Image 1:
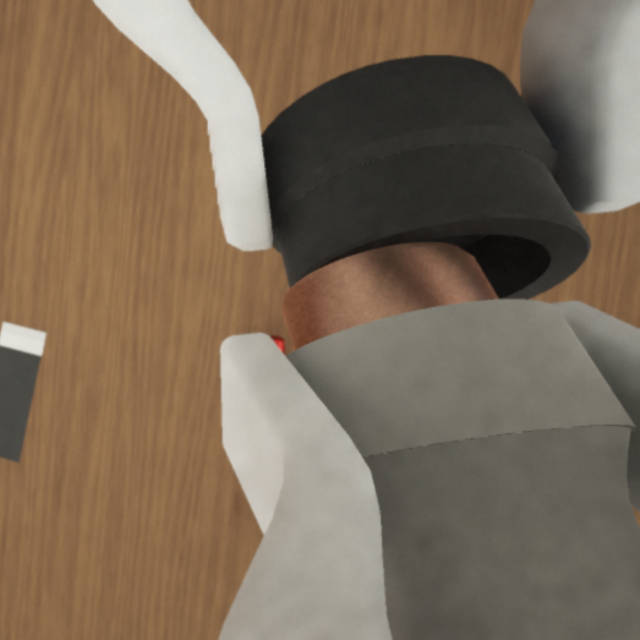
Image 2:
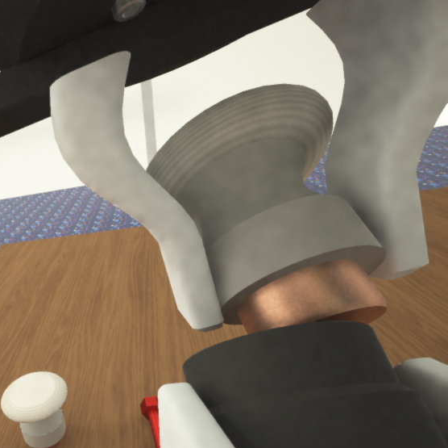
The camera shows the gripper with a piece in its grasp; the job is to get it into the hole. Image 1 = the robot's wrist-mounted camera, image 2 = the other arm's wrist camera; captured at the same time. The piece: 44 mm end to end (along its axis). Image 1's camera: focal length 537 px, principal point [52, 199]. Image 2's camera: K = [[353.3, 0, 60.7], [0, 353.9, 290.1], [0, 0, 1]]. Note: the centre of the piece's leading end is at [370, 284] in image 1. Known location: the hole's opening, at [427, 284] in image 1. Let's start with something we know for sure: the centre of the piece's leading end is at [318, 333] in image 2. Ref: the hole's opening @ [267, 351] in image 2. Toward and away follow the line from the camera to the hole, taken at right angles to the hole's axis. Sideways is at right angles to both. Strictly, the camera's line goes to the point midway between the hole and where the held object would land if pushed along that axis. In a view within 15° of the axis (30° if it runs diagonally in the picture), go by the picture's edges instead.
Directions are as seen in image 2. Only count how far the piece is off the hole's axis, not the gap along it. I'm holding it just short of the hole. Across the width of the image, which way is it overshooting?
To the right.

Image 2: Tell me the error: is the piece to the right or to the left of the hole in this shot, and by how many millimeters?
To the right, 9 millimeters

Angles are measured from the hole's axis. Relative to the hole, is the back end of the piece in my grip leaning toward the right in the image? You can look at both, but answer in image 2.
No
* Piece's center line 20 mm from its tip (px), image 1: [452, 465]
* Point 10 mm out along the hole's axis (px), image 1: [459, 363]
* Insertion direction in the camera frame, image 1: [0.03, -0.82, 0.57]
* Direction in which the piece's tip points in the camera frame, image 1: [-0.08, -0.82, 0.57]
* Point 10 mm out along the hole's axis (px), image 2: [250, 303]
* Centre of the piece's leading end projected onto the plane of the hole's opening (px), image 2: [321, 339]
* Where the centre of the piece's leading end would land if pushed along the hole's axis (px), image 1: [366, 274]
